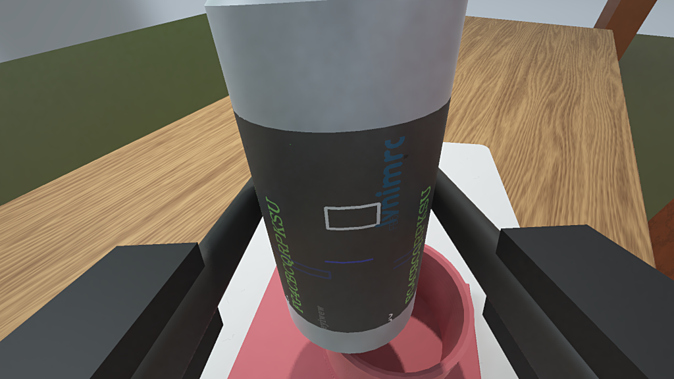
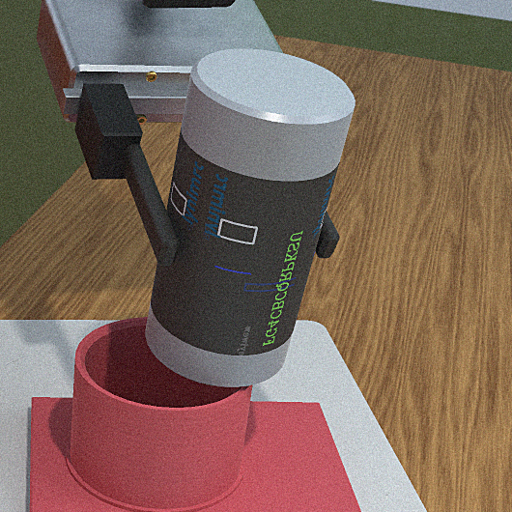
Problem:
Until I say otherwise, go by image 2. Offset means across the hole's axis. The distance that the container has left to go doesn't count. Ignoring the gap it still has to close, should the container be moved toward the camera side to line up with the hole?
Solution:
Yes
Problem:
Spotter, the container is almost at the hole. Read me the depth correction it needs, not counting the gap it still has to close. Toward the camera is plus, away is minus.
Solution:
+8.9 mm
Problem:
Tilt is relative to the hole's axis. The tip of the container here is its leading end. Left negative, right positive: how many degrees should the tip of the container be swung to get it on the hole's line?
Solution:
4°
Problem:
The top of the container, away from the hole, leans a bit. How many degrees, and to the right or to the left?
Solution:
4° to the right
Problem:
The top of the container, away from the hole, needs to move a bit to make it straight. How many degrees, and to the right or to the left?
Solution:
4° to the left
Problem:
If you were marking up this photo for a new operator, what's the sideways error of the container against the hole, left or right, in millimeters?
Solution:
Right, 20.5 mm
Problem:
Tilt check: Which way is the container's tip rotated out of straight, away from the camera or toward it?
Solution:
The tip is rotated 6° away from the camera.
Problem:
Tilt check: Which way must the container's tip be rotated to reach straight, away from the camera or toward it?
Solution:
The tip must be rotated 6° toward the camera.
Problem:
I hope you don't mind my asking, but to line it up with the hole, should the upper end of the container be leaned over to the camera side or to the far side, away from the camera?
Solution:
Far side
